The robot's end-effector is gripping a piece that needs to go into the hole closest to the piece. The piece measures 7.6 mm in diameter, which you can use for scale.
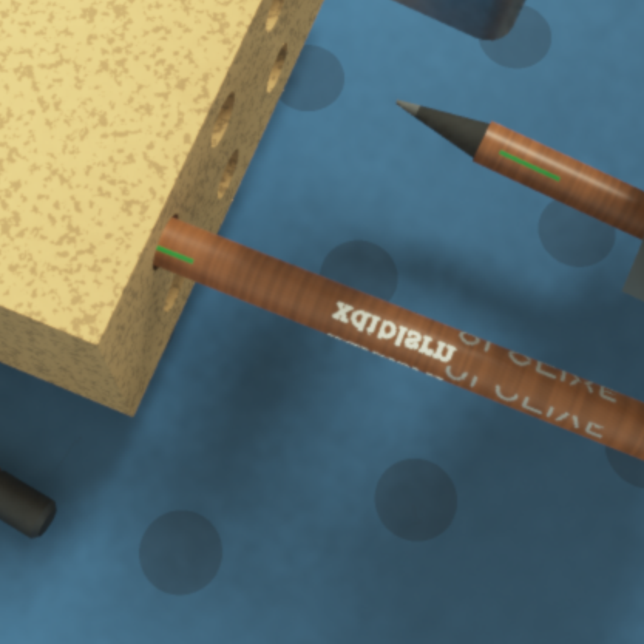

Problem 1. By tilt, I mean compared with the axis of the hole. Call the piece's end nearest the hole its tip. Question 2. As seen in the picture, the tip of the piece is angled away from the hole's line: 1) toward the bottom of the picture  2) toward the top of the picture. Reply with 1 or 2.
2
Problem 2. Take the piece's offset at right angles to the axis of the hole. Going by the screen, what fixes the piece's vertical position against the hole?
Bring it lower
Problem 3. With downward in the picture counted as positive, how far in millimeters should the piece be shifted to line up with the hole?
+1.6 mm
